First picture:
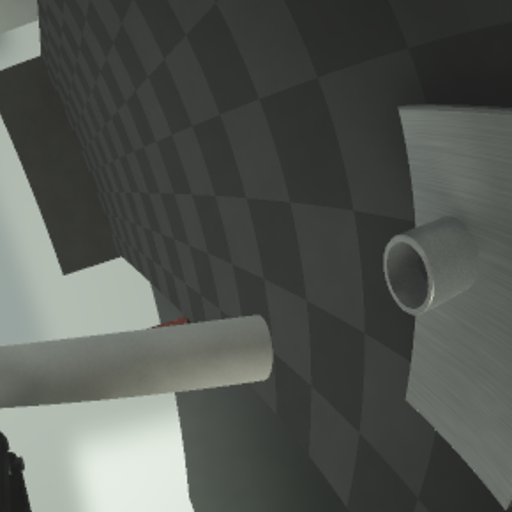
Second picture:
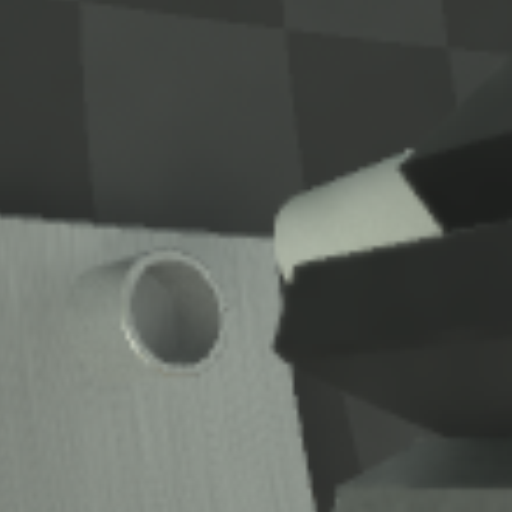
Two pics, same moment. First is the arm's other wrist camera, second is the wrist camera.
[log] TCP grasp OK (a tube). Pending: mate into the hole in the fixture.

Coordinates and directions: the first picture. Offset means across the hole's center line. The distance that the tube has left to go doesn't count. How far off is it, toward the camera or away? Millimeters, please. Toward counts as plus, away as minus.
-6 mm
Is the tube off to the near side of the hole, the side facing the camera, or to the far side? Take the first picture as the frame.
far
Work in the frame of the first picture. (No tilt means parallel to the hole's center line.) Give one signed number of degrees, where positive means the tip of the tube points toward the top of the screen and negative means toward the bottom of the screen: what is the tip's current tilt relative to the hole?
-10
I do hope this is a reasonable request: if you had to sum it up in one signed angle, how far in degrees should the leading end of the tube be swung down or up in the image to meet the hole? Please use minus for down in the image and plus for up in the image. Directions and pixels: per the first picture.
+10°
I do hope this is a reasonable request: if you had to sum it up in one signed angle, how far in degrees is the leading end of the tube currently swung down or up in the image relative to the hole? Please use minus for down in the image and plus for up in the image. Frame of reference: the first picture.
-10°
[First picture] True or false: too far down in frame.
True
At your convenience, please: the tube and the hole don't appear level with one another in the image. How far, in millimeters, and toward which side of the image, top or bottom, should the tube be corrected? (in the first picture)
Toward the top, 3 mm
